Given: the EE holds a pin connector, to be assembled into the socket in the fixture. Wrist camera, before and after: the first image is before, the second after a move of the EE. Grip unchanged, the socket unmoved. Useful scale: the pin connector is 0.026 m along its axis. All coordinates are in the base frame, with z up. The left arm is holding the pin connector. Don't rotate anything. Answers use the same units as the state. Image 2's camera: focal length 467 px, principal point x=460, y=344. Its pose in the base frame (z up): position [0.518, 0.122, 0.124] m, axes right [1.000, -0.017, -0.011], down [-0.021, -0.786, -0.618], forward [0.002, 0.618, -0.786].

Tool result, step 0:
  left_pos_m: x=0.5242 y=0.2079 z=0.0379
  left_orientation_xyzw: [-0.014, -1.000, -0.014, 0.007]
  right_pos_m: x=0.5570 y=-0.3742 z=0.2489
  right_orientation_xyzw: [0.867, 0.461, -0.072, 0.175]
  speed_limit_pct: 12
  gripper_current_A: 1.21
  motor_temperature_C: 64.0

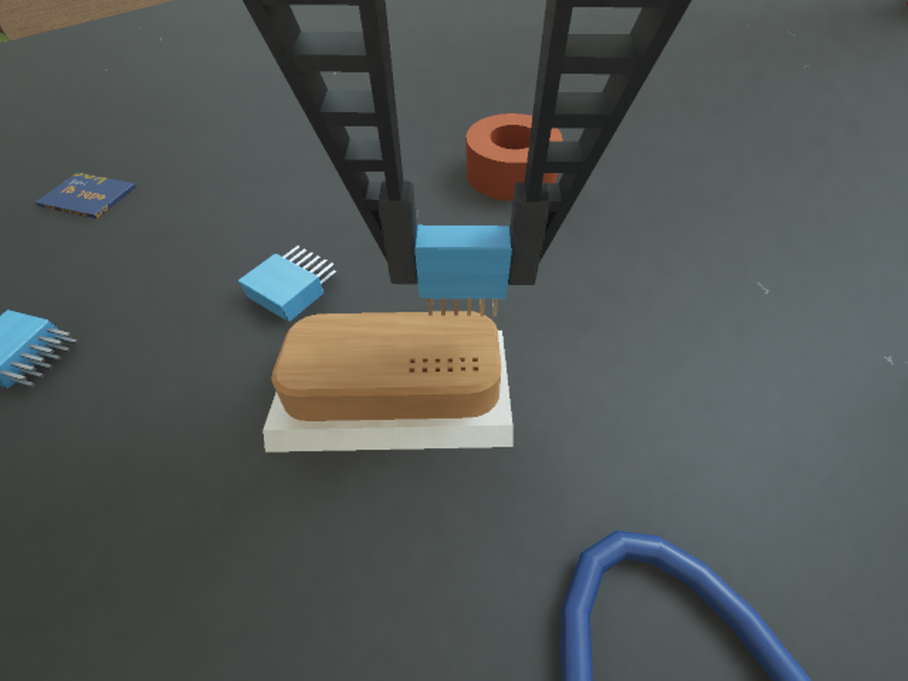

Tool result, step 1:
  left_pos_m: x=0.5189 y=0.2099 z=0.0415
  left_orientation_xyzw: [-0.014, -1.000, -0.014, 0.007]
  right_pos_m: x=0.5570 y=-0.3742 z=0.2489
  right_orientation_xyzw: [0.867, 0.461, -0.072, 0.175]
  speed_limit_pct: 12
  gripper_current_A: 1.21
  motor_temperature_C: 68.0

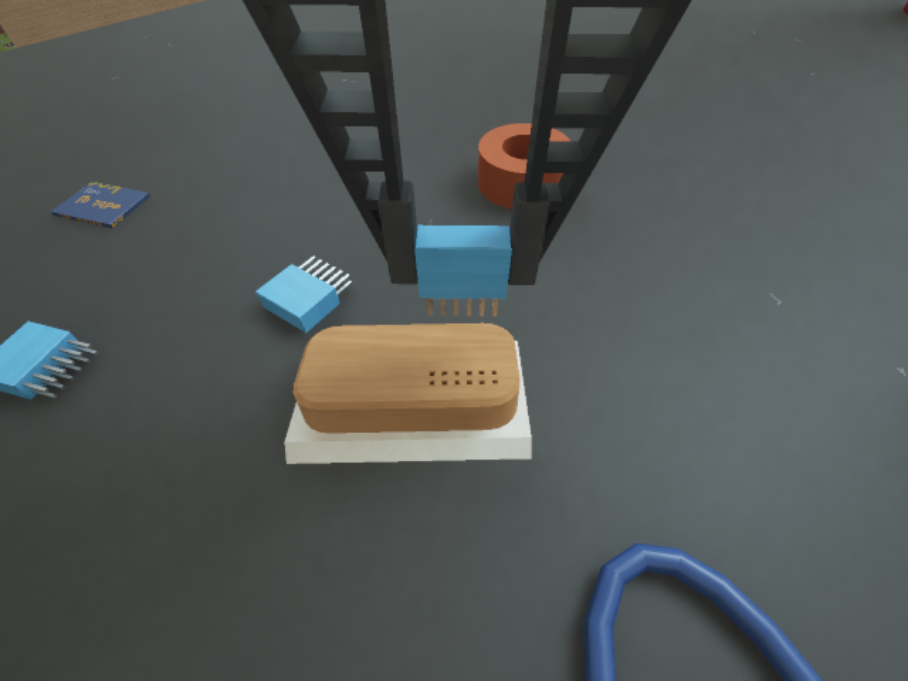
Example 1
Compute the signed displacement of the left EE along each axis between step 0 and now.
x=-0.0053 y=0.0020 z=0.0036
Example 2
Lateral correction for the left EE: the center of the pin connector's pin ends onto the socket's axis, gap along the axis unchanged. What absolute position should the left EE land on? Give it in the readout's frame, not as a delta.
x=0.5186 y=0.1985 z=0.0429
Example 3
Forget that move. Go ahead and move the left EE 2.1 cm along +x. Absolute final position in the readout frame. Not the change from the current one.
x=0.5399 y=0.2099 z=0.0415
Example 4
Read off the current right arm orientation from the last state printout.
[0.867, 0.461, -0.072, 0.175]
